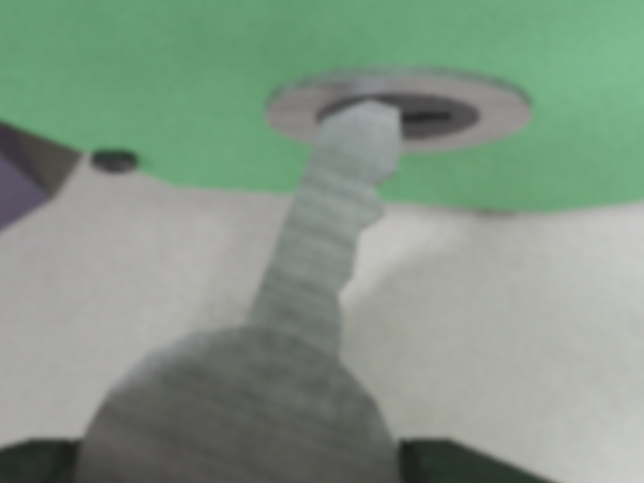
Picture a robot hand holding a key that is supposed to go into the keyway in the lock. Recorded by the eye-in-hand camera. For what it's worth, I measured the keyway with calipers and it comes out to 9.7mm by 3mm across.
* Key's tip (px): (383, 108)
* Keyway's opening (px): (397, 117)
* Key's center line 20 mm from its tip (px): (302, 321)
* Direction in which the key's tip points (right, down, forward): [0.35, -0.92, 0.14]
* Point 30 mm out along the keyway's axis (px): (398, 451)

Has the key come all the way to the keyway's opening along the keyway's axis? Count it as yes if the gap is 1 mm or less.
Yes
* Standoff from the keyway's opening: 1 mm
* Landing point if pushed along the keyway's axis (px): (383, 101)
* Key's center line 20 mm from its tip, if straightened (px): (384, 335)

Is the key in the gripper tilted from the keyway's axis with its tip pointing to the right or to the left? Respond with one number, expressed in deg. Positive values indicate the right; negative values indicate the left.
+20

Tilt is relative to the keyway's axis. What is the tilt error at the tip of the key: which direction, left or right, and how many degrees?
Right, 20°

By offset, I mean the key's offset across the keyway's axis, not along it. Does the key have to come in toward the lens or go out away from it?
out

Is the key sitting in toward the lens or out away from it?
in

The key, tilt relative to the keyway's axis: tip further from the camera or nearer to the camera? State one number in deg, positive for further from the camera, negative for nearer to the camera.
-2
